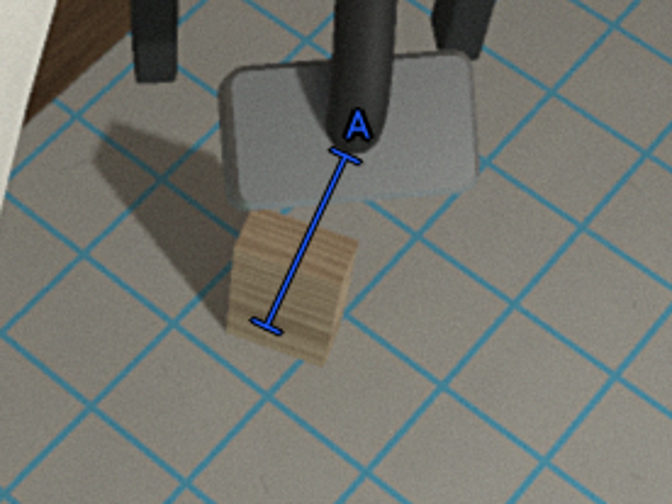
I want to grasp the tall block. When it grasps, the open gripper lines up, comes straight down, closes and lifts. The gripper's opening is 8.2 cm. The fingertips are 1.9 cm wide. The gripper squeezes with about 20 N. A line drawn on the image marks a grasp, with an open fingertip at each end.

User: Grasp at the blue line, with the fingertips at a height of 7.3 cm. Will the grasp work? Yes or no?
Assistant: No
